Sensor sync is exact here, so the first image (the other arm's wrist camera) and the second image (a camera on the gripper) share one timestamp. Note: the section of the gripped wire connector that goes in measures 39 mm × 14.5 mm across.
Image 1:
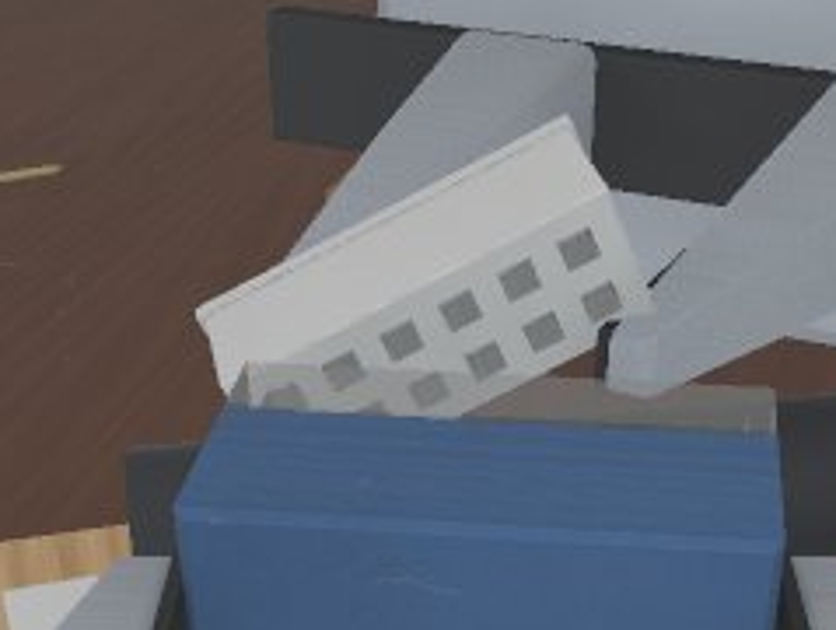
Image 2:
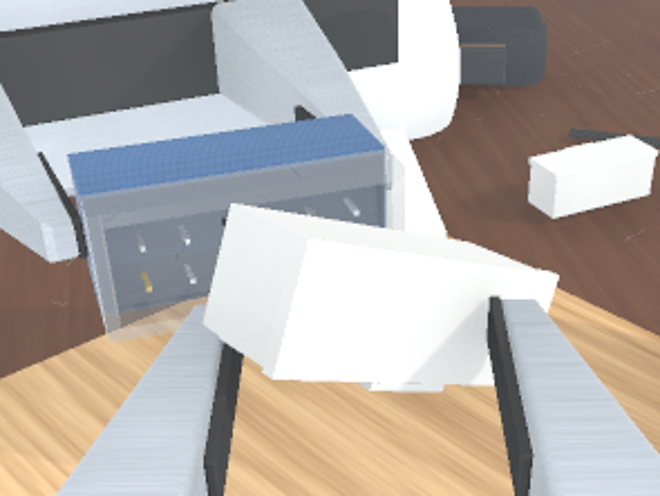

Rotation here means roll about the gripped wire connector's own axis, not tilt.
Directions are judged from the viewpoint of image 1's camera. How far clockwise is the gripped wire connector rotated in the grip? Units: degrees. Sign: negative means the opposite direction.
-21
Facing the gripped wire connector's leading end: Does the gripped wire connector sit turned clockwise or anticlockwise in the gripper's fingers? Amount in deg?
Anticlockwise, 21 degrees
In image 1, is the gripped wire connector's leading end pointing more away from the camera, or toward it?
Toward
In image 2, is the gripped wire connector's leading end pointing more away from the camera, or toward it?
Away
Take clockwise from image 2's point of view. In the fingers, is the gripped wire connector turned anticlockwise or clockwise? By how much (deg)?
Clockwise, 21 degrees
